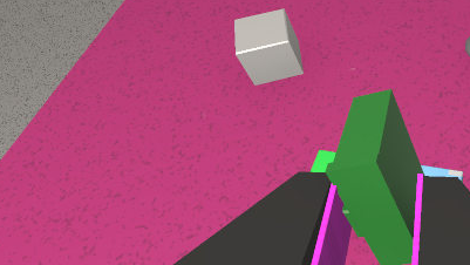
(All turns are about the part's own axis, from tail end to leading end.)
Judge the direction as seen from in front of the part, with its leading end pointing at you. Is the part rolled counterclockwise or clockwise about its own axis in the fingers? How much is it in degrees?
clockwise, 16.9 degrees
